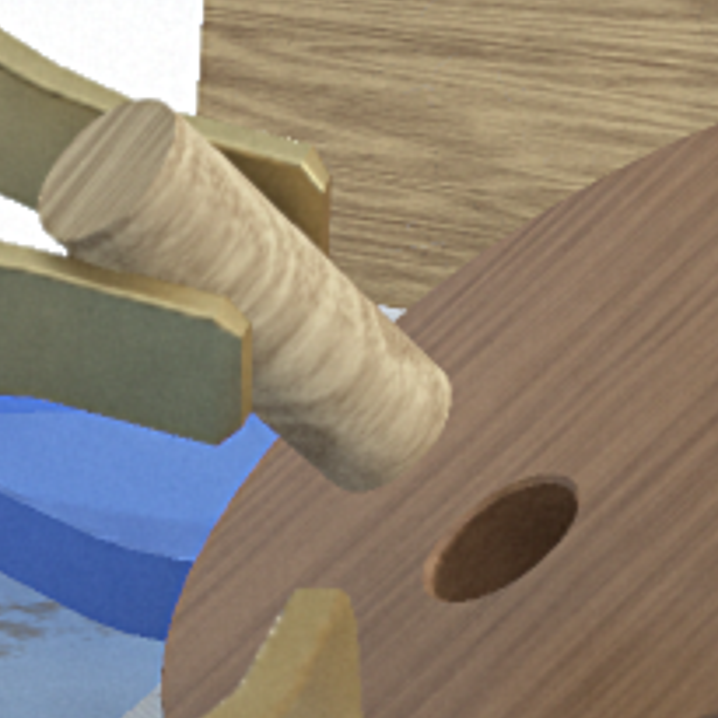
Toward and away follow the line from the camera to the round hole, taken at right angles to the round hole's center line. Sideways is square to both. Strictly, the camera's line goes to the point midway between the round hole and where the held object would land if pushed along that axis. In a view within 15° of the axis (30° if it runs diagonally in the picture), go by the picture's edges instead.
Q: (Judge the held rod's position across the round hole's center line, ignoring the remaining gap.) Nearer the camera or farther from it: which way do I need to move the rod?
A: Farther from it.
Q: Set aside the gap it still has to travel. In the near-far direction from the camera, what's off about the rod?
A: It's too near the camera.
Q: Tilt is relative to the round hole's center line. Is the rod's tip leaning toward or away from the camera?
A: It's leaning away from the camera.
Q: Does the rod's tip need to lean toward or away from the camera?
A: It needs to lean toward the camera.
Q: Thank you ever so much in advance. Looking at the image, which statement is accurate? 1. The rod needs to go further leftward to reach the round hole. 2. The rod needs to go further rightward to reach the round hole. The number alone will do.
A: 2
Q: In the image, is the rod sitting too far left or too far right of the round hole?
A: Left
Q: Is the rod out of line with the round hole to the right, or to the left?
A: left
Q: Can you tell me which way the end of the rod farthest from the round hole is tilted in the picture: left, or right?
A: Left
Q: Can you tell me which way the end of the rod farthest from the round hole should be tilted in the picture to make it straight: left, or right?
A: Right
